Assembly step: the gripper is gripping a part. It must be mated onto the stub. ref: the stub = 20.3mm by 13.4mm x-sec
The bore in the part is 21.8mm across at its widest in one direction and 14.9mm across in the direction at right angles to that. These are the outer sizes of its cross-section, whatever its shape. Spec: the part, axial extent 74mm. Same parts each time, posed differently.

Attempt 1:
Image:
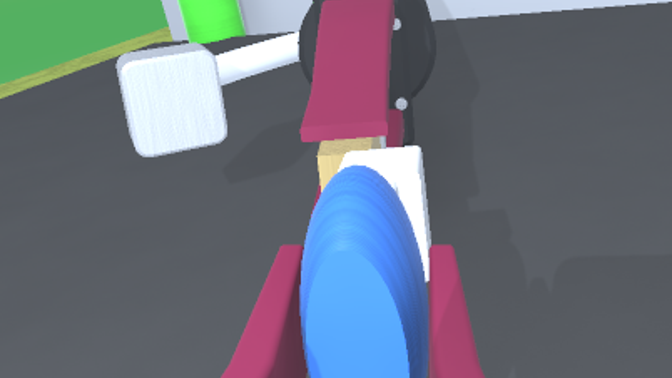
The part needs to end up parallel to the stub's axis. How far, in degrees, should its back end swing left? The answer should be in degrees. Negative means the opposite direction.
-4
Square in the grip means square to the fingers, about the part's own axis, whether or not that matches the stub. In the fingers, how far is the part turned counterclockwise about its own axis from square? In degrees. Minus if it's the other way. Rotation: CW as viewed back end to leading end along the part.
6
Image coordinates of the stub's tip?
[348, 191]
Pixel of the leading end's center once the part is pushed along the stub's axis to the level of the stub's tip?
[388, 186]

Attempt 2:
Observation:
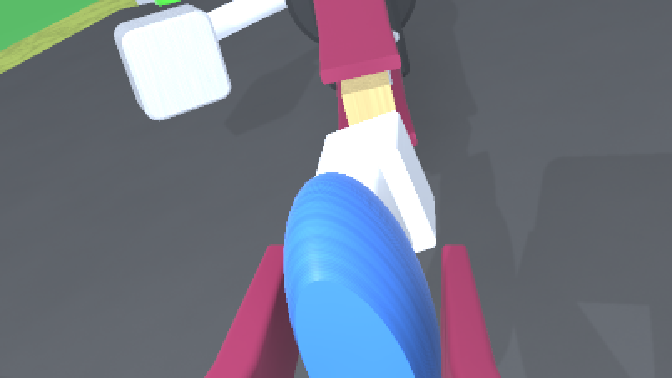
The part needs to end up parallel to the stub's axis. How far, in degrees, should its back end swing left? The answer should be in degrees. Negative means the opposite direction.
-6
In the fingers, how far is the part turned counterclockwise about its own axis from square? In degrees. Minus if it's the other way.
21
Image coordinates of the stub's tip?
[373, 123]
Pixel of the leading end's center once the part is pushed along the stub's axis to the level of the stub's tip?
[373, 122]

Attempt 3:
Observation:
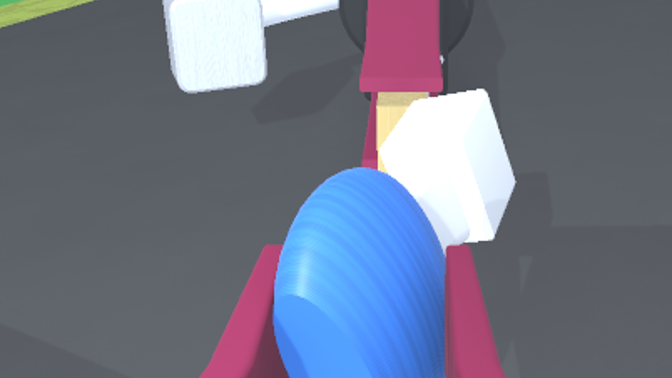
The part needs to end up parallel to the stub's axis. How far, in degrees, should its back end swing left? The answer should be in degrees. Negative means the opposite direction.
-19
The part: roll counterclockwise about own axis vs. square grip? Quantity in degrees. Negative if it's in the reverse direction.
20
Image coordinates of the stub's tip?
[402, 142]
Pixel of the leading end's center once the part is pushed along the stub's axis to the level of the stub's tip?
[458, 106]

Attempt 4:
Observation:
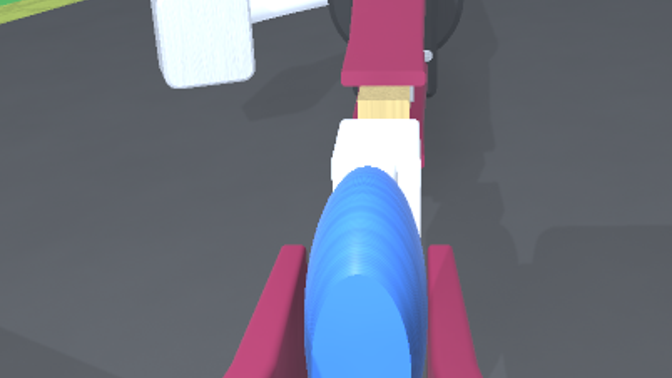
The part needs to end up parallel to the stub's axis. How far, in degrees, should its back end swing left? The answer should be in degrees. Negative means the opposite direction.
0
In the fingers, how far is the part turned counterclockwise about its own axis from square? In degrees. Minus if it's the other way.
0
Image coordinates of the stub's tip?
[383, 136]
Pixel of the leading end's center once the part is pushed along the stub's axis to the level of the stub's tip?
[383, 136]

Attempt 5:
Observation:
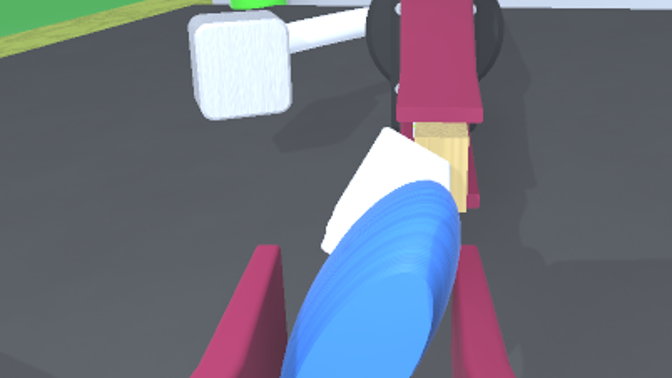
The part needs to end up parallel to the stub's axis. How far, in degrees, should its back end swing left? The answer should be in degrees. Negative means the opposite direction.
-1
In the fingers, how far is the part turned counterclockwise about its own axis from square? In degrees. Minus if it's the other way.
-31
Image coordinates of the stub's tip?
[440, 175]
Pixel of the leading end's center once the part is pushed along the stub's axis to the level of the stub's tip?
[393, 172]

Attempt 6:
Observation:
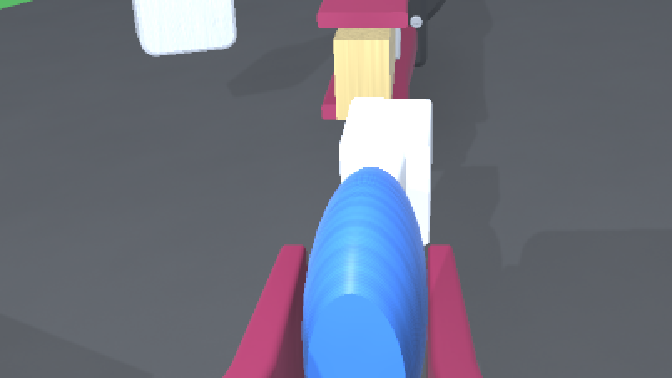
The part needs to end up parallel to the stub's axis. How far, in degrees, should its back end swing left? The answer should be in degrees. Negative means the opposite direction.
-2
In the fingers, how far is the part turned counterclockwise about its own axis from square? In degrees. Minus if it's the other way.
0
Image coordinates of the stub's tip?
[362, 80]
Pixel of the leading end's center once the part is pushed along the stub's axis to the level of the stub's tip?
[393, 128]

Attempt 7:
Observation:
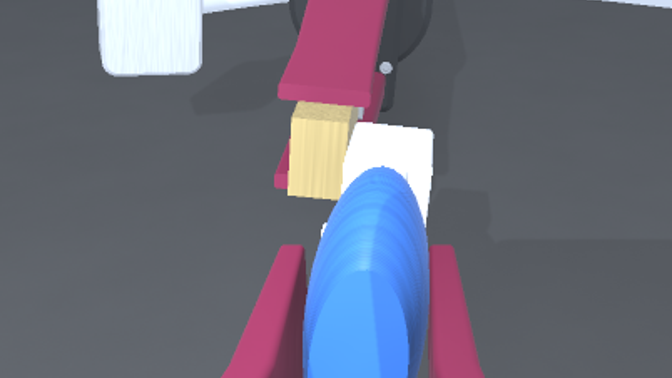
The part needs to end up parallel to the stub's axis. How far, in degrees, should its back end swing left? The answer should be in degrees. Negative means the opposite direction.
-2
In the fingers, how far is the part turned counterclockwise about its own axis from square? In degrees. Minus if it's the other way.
-6
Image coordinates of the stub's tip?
[317, 159]
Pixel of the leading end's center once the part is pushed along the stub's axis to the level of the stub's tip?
[389, 173]

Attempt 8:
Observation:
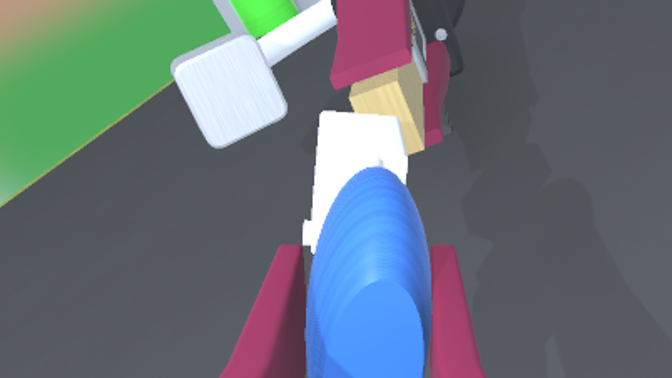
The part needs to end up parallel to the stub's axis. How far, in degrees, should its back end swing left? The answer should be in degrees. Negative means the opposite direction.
6
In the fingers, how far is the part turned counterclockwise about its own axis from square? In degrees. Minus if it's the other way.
-7
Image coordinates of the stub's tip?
[387, 124]
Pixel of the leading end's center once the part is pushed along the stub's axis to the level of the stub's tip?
[360, 130]
